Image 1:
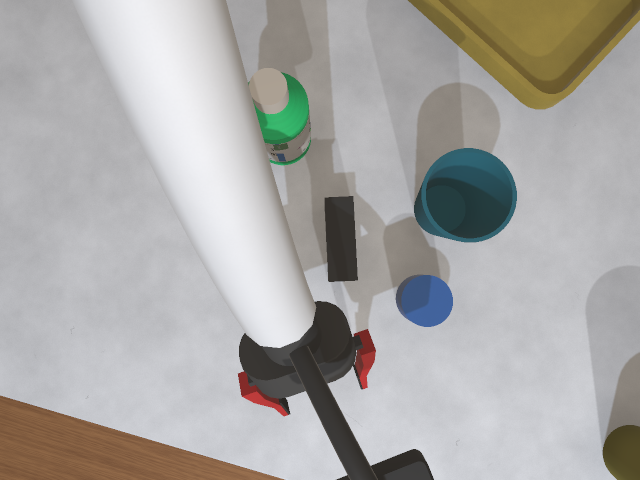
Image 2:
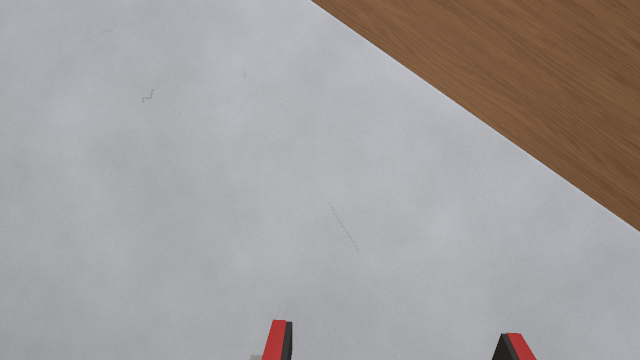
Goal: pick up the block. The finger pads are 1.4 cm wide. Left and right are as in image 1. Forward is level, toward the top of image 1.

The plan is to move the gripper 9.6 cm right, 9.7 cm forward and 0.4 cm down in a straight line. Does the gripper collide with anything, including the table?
Yes
